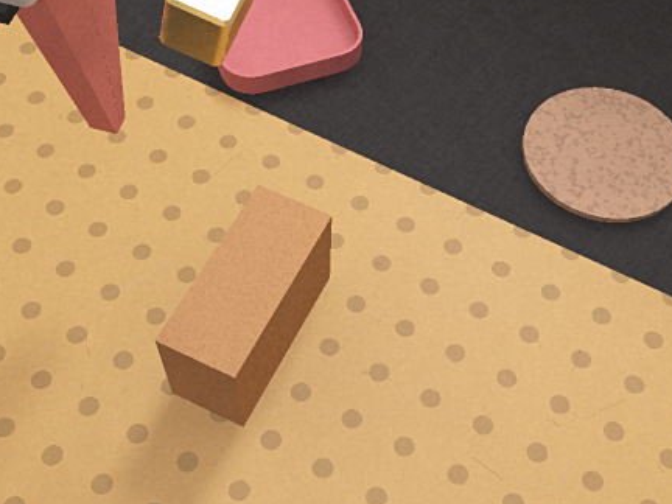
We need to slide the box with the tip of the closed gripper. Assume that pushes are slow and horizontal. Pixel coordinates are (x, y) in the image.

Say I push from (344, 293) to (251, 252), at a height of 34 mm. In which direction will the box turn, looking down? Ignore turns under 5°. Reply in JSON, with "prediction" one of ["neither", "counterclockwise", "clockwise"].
{"prediction": "counterclockwise"}
